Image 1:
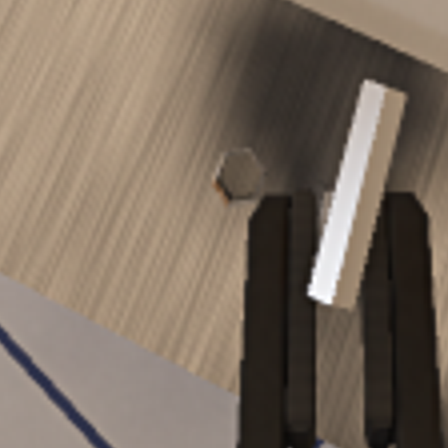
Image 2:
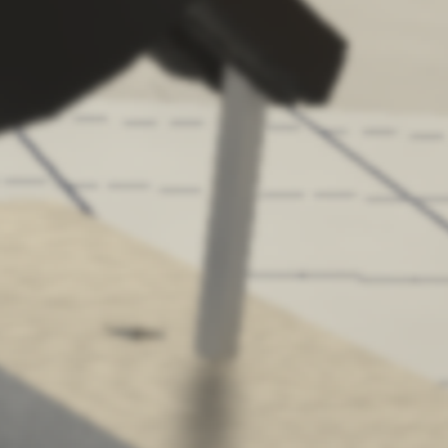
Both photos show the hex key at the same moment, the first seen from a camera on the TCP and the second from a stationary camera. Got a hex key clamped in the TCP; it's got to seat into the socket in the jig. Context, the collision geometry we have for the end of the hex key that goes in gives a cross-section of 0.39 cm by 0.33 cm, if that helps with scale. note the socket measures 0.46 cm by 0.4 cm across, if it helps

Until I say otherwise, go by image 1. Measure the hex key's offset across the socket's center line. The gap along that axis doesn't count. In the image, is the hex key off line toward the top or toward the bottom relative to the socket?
Toward the bottom

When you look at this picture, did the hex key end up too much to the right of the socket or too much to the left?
right

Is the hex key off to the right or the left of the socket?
It's off to the right.
